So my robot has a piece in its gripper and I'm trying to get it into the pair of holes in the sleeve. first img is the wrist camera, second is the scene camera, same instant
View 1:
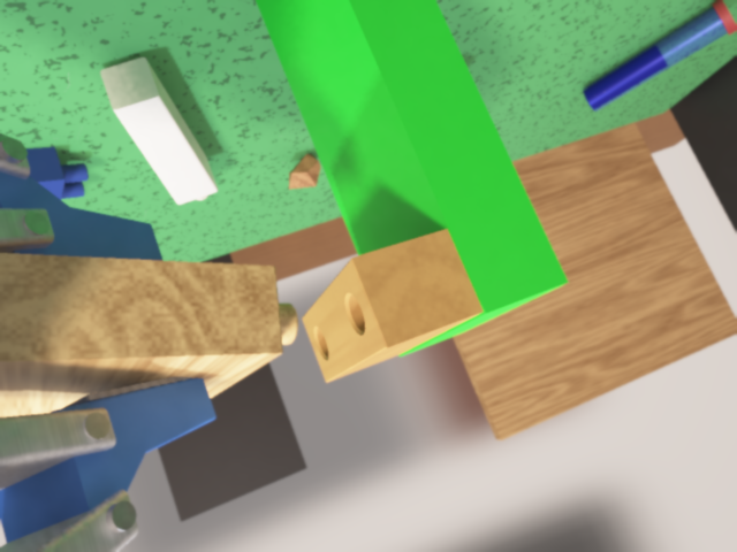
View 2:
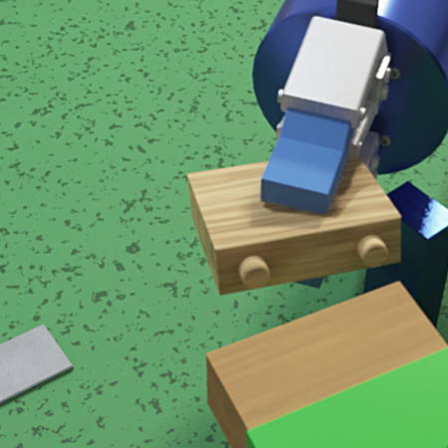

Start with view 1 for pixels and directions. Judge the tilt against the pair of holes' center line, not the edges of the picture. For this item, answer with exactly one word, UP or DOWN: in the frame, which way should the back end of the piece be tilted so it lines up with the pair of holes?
DOWN

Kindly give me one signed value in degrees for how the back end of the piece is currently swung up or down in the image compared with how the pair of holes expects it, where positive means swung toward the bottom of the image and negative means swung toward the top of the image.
-17°

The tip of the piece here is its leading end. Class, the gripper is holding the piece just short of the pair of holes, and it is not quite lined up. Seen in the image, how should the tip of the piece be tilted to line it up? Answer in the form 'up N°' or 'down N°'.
up 17°

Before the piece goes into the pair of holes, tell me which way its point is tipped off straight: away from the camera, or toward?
Away

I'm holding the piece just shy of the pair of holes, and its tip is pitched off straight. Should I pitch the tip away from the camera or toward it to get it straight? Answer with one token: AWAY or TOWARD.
TOWARD

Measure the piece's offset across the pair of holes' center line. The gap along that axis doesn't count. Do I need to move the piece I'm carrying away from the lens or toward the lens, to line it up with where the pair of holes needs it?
I need to move it away from the lens.

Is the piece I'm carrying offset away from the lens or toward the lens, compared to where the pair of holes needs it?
It's offset toward the lens.

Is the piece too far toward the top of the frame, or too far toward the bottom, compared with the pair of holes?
Too far toward the top
